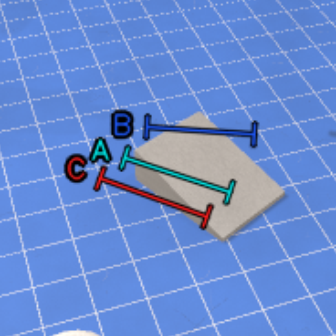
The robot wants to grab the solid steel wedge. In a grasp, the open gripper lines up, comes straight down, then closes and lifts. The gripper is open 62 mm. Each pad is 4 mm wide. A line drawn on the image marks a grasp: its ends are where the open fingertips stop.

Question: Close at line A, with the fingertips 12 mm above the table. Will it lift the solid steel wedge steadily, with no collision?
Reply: No.
